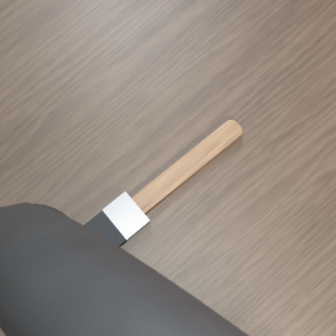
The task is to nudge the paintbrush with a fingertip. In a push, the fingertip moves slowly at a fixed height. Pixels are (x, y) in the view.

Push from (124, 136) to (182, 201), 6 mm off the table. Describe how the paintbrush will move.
It slides, and turns clockwise by about 25° (seen from above).
